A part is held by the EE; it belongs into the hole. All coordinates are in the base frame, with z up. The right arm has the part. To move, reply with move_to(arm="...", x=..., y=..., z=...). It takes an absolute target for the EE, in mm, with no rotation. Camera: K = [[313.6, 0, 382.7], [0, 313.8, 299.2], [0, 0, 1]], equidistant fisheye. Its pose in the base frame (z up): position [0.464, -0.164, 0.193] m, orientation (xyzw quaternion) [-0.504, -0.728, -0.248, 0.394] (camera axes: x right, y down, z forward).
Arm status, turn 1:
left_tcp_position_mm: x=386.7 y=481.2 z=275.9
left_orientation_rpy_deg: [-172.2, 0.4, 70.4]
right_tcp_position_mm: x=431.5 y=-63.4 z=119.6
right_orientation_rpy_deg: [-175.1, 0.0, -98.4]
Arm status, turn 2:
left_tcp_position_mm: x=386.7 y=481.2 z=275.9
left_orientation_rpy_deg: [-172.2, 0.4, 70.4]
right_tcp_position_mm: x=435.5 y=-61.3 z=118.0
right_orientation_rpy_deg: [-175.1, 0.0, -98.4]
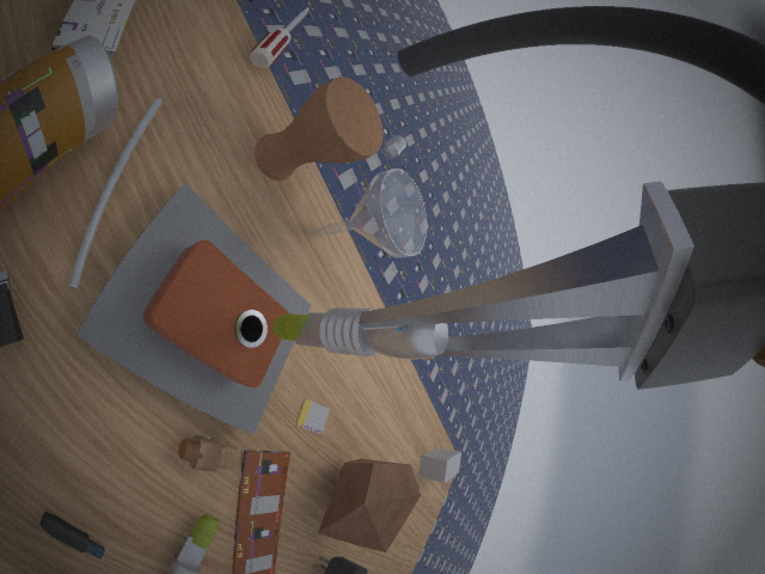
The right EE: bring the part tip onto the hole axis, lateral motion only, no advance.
move_to(arm="right", x=440.7, y=-72.1, z=118.0)
